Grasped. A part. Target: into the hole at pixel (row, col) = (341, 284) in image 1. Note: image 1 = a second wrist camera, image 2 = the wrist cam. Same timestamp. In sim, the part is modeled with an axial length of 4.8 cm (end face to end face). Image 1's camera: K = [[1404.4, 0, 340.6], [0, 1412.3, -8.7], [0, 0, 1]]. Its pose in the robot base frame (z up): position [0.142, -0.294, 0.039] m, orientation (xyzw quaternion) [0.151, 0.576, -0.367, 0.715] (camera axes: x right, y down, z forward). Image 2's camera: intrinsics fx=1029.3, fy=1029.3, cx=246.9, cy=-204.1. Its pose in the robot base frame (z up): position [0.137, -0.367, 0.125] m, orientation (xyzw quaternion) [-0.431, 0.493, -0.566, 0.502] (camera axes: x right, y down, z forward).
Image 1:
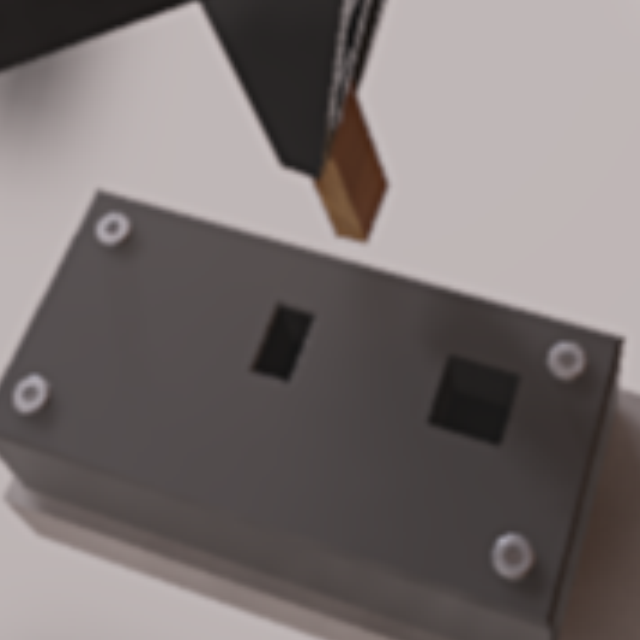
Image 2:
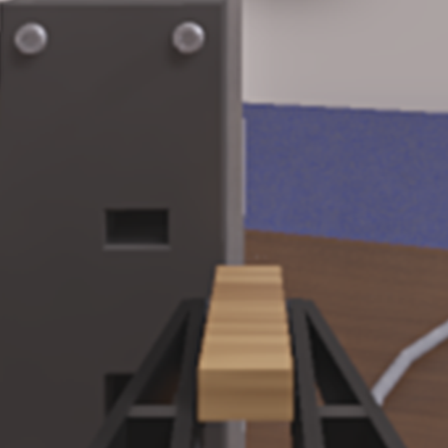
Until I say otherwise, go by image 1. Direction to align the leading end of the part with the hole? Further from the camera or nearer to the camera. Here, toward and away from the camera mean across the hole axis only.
nearer

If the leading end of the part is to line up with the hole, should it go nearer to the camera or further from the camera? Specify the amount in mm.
nearer, 10.2 mm

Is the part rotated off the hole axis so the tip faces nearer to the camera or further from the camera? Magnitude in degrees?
nearer, 3°

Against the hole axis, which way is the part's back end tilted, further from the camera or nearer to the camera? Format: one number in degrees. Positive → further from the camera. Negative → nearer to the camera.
3

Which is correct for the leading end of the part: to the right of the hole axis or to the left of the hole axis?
right

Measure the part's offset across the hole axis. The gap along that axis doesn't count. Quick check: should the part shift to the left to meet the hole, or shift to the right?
It should shift to the left.

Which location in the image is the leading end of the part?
[363, 211]

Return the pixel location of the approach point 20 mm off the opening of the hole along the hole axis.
[257, 265]

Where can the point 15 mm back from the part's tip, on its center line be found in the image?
[336, 144]

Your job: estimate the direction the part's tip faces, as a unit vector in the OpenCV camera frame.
[0.21, 0.62, 0.76]

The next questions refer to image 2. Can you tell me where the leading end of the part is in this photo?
[248, 282]

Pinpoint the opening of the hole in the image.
[136, 228]

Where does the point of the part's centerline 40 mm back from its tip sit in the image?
[246, 369]

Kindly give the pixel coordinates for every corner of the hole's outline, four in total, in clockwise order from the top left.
[105, 210], [168, 210], [168, 245], [105, 246]

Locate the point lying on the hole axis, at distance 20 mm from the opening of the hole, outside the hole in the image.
[119, 272]

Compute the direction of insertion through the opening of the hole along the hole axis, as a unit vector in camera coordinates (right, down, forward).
[0.00, 0.14, 0.99]

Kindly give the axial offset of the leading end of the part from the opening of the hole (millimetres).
6.9 mm

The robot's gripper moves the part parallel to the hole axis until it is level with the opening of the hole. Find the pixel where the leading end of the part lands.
[248, 266]

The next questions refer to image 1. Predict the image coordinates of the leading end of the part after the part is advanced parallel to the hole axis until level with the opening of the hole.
[368, 238]
